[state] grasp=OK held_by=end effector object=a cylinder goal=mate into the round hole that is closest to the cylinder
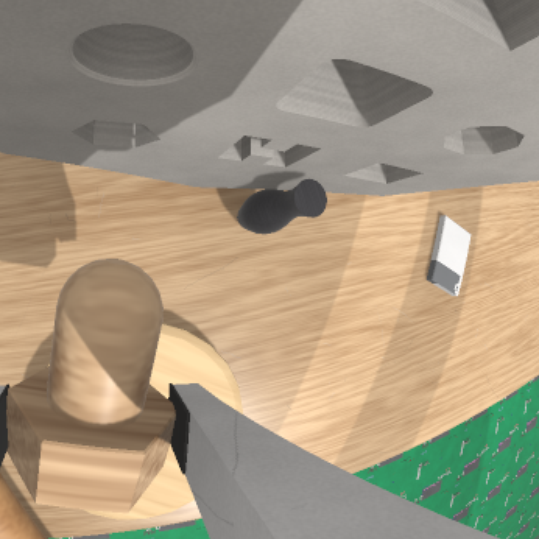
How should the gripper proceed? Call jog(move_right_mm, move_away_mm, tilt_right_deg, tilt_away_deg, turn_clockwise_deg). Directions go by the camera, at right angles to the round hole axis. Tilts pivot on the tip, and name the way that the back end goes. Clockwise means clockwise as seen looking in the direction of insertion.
jog(0.4, -13.9, 4, -15, 0)
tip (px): [117, 261]
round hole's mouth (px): [132, 59]
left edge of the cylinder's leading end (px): [106, 259]
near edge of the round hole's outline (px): [134, 27]
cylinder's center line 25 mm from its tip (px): [100, 367]
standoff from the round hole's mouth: 38.2 mm
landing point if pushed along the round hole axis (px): [129, 88]
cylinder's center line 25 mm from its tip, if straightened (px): [107, 379]
